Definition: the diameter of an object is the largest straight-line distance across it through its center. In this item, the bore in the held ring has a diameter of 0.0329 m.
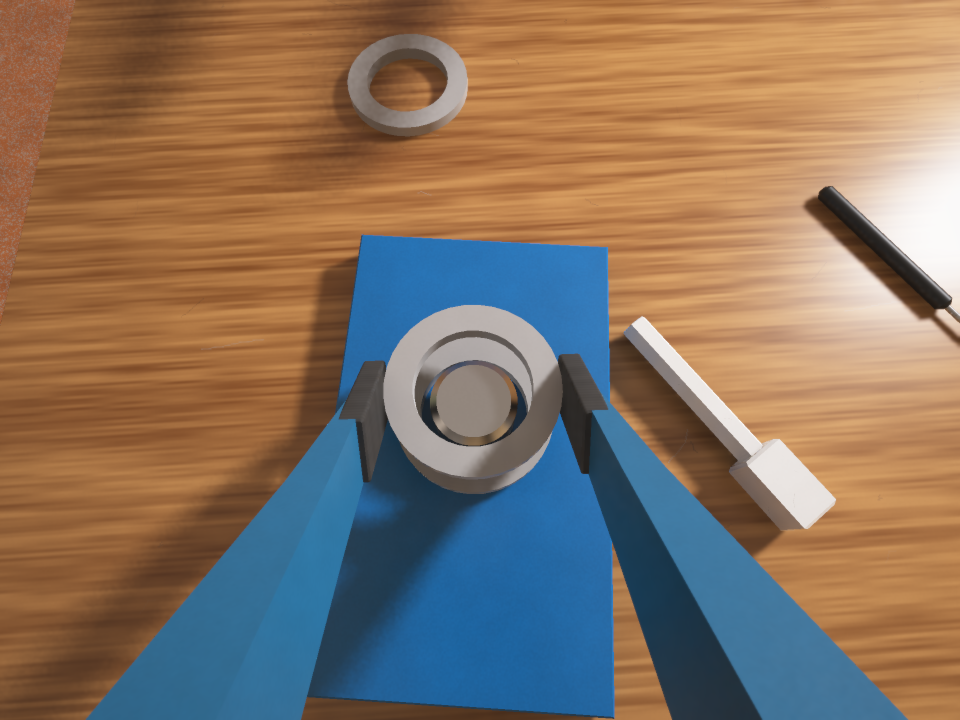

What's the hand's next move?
It's lined up and straight, so slide it straight on.
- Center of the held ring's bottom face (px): (473, 391)
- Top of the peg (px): (473, 400)
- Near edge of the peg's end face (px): (475, 437)
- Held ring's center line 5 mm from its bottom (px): (473, 386)
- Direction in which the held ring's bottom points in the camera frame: [0.00, 0.32, 0.95]
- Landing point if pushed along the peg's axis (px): (473, 393)
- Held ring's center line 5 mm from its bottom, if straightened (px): (472, 386)
